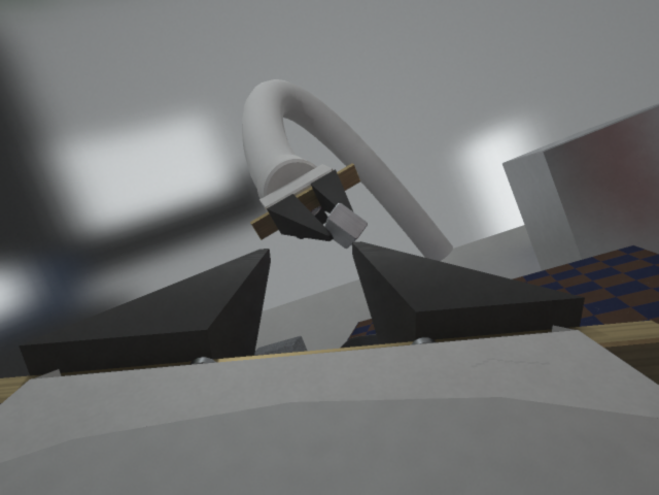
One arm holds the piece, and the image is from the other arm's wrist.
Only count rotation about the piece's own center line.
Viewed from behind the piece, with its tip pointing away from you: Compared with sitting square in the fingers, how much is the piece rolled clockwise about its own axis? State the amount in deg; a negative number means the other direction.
+22
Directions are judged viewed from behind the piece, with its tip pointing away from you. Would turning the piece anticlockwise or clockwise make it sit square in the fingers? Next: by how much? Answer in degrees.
Anticlockwise, 22 degrees
